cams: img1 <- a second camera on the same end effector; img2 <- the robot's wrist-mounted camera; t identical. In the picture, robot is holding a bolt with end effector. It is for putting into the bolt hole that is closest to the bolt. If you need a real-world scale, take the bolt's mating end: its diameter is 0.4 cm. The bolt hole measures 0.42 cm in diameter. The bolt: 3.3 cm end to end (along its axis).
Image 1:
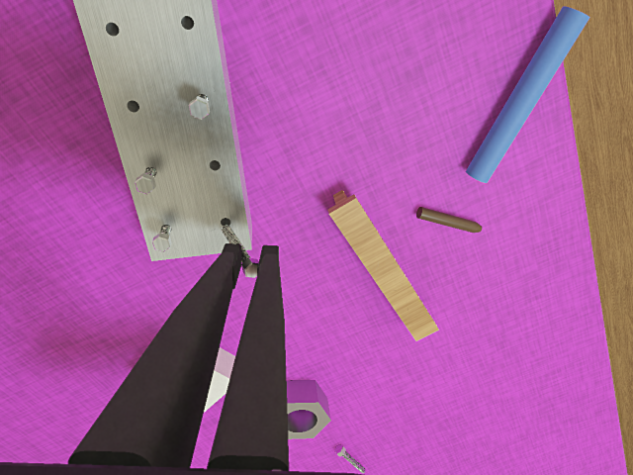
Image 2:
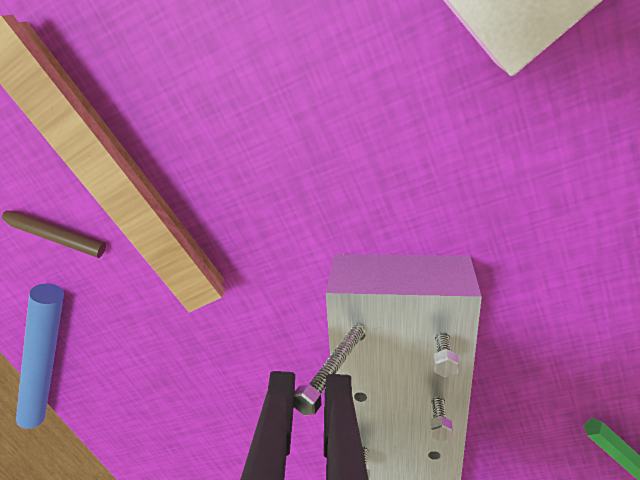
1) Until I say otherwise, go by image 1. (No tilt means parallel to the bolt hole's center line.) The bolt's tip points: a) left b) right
a

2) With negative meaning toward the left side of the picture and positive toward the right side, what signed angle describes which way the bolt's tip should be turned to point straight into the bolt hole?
+20°

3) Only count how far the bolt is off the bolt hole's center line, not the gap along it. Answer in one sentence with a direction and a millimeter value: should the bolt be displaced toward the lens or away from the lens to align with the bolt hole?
It should be displaced 3 mm toward the lens.

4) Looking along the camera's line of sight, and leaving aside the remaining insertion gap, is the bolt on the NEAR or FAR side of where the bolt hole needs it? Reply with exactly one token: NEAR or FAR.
FAR
